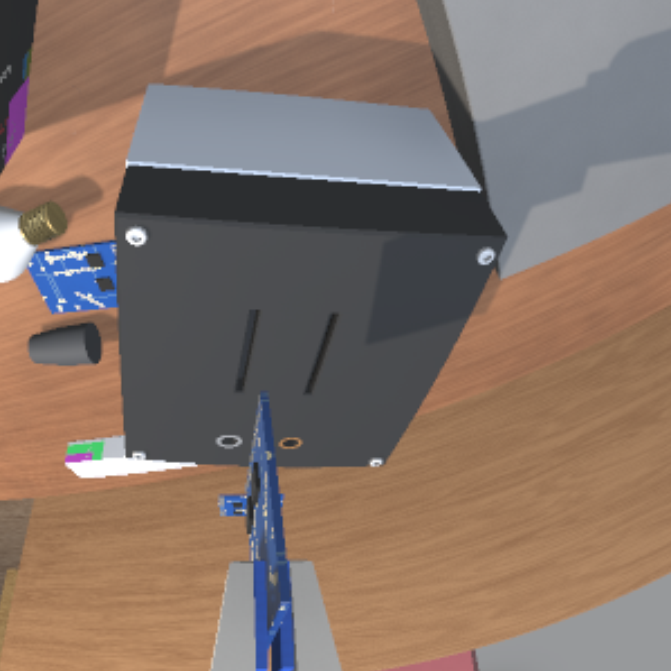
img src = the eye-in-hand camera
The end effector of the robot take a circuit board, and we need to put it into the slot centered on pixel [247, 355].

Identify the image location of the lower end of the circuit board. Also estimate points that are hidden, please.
[255, 443]
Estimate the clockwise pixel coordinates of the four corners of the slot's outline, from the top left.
[251, 311], [259, 311], [243, 393], [235, 392]
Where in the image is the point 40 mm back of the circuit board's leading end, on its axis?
[269, 605]
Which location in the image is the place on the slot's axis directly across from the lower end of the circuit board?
[249, 472]
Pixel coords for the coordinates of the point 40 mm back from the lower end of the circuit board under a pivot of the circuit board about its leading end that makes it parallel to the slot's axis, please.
[259, 611]
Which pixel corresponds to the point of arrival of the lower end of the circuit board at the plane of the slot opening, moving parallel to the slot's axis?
[251, 322]
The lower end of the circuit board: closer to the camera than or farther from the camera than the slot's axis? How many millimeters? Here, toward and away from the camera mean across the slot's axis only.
closer, 14.7 mm
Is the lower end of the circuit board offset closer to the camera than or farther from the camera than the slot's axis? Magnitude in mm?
closer, 14.7 mm
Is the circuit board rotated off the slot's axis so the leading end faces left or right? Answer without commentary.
left
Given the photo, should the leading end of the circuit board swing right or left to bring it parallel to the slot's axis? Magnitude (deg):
right, 2 degrees
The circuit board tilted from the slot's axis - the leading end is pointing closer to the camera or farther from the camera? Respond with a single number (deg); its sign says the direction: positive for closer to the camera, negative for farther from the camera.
-5
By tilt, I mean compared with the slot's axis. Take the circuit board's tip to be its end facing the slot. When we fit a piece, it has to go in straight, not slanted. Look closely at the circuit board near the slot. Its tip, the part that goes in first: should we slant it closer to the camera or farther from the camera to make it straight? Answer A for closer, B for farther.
A
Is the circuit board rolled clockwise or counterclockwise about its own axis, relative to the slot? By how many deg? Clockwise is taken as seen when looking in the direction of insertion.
counterclockwise, 3 degrees
